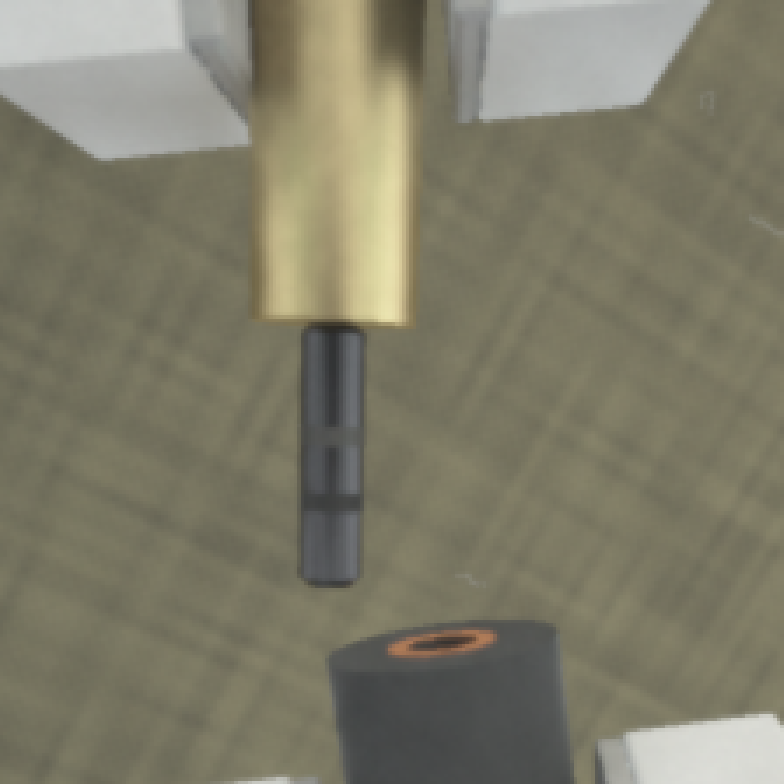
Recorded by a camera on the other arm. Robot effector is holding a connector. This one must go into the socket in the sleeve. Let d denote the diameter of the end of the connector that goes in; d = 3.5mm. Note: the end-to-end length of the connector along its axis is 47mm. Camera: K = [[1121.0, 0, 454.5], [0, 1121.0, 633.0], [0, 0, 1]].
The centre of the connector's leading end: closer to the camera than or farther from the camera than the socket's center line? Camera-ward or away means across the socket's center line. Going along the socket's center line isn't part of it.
closer
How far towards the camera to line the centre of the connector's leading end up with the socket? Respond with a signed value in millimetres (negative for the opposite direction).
-1.9
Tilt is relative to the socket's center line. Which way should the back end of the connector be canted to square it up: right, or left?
It should be canted left.
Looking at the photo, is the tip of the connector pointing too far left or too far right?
It's pointing too far left.
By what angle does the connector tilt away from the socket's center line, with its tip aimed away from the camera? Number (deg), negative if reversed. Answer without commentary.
2
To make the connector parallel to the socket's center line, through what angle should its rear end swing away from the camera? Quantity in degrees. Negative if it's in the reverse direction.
2
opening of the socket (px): (442, 643)
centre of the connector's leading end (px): (330, 584)
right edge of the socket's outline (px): (478, 638)
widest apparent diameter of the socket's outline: 72 px
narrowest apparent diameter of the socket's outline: 14 px
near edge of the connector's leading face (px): (329, 588)
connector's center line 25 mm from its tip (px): (337, 99)
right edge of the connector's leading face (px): (352, 585)
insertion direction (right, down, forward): [0.12, 0.98, 0.18]
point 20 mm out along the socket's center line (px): (396, 288)
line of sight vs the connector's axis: 80°
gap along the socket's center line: 4.5 mm
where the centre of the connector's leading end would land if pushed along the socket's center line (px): (341, 663)
